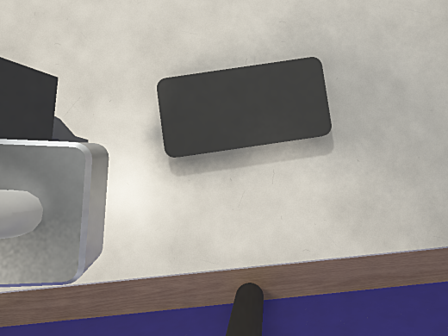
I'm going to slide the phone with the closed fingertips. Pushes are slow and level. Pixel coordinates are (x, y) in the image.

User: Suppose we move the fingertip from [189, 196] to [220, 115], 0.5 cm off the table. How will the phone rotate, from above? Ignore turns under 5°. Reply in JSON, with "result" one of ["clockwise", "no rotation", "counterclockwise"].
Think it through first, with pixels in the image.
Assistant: In the image, it goes mostly up.
The center of mass is at [244, 107].
The push's line passes left of the center of mass.
Pushing up, left of the center of mass, turns it clockwise.
Answer: {"result": "clockwise"}
